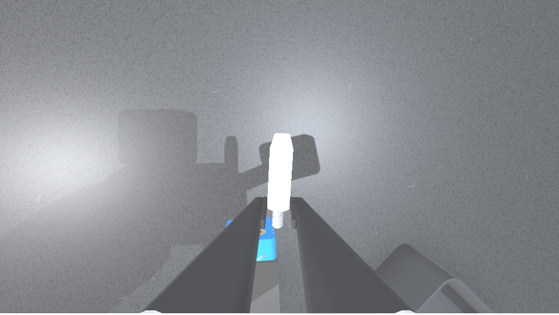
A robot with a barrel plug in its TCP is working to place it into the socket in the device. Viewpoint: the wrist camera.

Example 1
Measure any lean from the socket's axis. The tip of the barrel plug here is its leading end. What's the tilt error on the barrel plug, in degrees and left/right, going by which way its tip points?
5° left
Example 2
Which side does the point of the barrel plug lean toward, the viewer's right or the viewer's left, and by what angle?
The viewer's left, 5°
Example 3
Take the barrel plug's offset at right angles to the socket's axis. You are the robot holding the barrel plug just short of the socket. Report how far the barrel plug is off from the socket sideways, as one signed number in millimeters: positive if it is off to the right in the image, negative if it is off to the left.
+11.5 mm
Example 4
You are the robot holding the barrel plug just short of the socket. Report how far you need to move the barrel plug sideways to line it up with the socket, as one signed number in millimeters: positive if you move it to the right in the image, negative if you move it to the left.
-11.5 mm
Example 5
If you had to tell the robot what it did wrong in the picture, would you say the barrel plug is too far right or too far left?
I'd say it's too far right.
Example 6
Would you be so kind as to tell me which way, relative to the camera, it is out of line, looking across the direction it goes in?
Toward the camera
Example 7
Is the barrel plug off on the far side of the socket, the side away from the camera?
No
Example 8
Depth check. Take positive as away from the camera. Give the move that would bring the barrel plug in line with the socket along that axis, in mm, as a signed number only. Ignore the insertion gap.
+23.2
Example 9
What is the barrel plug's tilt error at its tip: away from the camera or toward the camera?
The tip is off by 7° away from the camera.
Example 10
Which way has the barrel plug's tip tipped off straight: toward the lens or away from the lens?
Away from the lens, by 7°.
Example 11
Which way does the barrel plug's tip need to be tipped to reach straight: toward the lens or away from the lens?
Toward the lens, by 7°.
